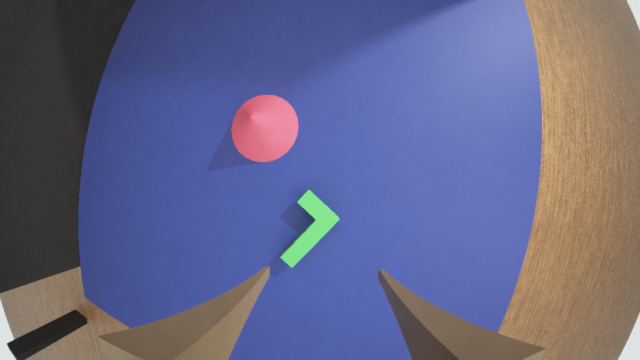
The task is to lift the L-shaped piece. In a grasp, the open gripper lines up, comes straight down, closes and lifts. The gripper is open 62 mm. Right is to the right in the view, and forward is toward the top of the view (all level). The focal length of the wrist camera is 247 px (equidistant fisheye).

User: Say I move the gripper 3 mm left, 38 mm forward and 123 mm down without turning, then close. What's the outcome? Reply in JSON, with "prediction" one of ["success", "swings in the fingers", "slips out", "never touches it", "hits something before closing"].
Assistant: {"prediction": "slips out"}

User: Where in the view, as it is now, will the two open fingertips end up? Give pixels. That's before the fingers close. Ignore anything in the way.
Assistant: (292, 193) and (352, 195)

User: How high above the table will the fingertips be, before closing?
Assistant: 5 mm
